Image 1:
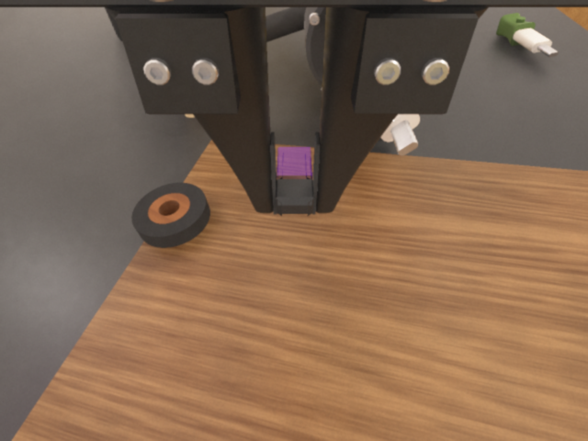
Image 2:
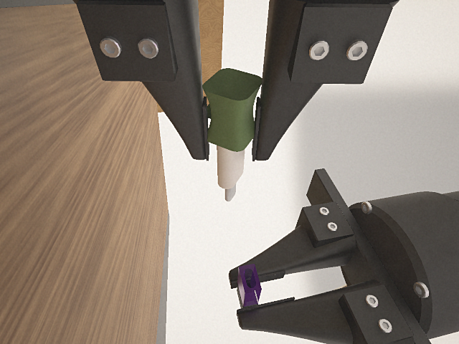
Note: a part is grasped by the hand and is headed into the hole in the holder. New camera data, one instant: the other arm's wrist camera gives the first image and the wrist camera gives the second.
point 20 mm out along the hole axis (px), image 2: [254, 251]
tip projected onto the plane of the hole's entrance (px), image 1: [409, 153]
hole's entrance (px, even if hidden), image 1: [294, 155]
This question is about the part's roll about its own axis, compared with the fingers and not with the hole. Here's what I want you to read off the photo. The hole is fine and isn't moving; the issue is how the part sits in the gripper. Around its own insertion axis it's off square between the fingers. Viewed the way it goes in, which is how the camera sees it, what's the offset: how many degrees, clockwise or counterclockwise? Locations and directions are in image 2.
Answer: 28 degrees clockwise
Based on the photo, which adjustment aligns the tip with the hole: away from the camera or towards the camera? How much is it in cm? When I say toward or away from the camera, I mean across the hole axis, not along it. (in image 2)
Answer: 3.39 cm towards
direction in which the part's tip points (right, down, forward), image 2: [-0.01, 0.68, 0.74]
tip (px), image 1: [408, 149]
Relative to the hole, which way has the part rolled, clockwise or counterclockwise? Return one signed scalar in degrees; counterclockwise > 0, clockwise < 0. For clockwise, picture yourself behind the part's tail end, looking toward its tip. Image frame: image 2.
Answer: -41
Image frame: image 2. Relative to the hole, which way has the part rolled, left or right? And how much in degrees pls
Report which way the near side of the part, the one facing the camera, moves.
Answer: 41° left
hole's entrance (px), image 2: [249, 278]
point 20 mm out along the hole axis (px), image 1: [294, 121]
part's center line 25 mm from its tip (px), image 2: [231, 153]
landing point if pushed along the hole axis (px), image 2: [230, 199]
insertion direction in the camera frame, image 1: [0.00, 0.72, -0.70]
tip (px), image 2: [230, 196]
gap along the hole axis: 0.24 cm
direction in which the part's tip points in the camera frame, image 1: [0.00, 0.72, -0.70]
